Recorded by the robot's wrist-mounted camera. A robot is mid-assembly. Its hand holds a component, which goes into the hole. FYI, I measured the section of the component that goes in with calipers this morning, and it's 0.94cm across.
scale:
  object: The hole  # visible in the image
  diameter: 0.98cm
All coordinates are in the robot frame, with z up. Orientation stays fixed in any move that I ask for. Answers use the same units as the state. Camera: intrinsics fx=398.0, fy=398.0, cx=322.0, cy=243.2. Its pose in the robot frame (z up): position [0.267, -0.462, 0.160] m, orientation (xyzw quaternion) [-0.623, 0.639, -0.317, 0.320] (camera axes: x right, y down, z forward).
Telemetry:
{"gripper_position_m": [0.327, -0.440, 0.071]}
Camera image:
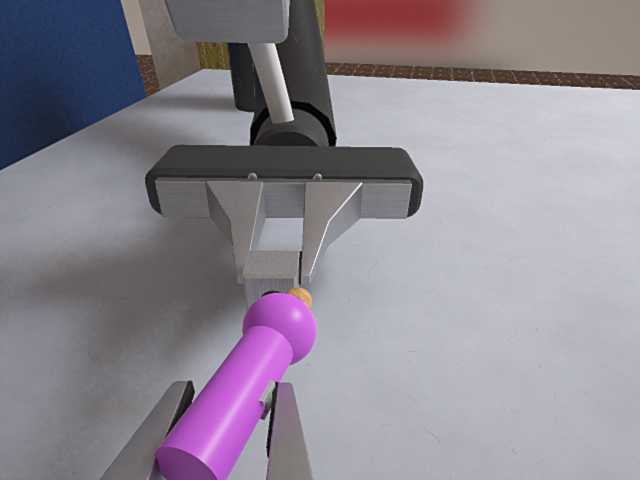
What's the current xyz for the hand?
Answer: [0.327, -0.440, 0.071]
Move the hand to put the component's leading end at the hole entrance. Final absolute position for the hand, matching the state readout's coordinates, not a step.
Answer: [0.333, -0.430, 0.064]
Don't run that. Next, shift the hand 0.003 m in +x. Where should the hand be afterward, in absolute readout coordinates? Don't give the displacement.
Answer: [0.330, -0.440, 0.071]
